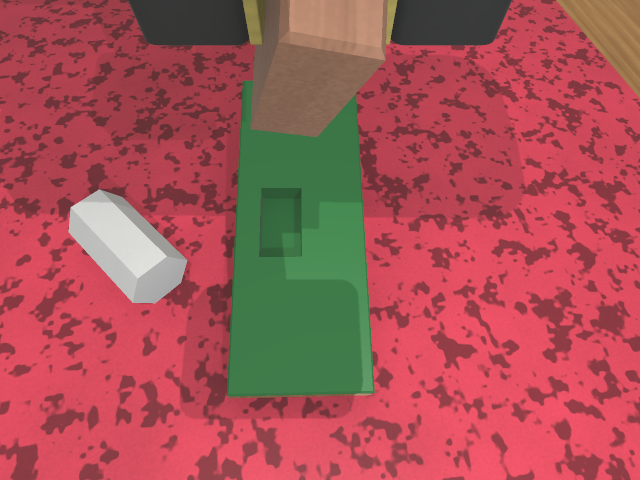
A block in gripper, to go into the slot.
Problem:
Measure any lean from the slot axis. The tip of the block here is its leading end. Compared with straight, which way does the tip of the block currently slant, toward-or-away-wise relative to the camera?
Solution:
Away from the camera

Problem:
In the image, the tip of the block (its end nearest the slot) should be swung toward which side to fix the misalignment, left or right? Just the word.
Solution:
right

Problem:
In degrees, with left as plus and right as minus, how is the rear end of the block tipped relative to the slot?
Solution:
-10°

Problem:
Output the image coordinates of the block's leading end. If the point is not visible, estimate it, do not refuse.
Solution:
(286, 71)

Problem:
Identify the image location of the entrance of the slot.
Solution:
(280, 221)

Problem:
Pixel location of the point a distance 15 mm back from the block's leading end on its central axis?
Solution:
(306, 25)

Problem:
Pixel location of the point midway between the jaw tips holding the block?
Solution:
(320, 14)

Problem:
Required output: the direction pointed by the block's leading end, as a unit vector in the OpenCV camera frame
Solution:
[-0.25, 0.04, 0.97]

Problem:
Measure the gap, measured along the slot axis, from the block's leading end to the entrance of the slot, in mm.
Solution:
65.0

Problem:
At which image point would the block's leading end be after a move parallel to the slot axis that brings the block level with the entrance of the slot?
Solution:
(292, 221)

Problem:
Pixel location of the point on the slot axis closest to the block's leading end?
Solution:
(265, 71)
